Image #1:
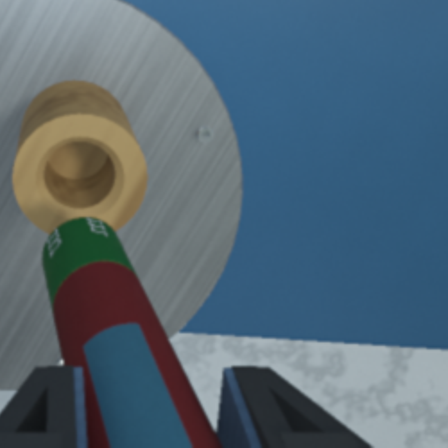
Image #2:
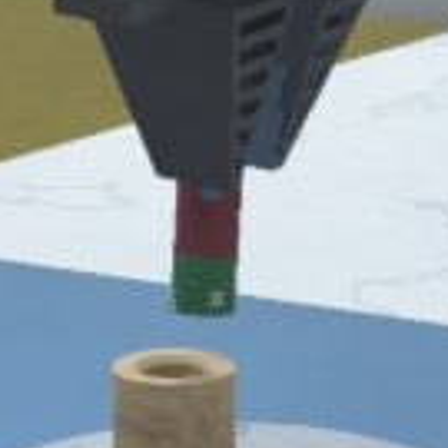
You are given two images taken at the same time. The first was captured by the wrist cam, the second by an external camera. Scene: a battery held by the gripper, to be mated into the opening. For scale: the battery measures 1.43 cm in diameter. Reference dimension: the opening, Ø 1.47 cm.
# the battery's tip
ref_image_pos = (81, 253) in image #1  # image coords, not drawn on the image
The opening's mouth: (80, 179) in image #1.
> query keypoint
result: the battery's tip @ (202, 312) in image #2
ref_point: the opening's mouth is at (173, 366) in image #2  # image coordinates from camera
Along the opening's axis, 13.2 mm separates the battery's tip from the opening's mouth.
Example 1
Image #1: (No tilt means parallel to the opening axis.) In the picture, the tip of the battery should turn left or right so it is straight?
right
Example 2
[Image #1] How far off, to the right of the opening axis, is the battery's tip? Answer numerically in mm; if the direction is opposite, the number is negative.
-1
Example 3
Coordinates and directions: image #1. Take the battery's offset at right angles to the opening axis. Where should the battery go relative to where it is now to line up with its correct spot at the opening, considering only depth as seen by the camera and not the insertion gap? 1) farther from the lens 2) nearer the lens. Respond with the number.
2
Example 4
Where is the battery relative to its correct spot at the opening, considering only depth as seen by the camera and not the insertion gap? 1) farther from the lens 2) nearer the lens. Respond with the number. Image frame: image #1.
1
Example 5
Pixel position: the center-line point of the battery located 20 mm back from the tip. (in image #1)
(112, 341)
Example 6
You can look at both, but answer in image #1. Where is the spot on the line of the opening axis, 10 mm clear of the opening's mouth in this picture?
(83, 205)
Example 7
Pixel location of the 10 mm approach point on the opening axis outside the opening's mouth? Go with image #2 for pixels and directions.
(173, 322)
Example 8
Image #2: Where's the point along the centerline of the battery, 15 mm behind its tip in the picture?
(206, 244)
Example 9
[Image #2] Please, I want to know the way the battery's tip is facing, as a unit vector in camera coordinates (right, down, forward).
[-0.03, 0.98, 0.18]
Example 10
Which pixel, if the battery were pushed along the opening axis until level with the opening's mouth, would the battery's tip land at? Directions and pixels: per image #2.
(202, 370)
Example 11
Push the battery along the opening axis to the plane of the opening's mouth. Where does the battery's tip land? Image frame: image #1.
(77, 212)
